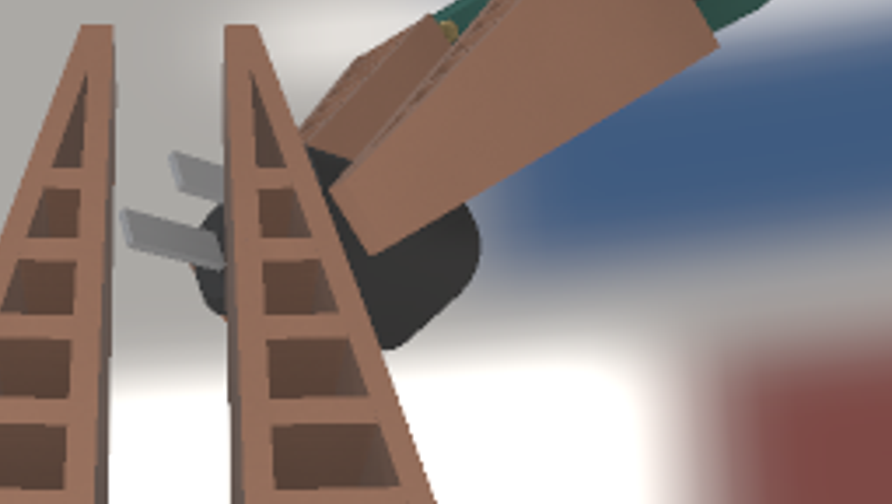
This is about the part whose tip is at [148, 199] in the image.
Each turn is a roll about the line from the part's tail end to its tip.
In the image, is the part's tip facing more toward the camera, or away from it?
toward
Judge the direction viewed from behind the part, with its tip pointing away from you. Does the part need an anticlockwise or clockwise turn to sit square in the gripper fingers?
anticlockwise
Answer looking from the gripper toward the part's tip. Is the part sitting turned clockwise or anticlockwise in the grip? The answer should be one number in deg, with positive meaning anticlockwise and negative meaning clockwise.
-19
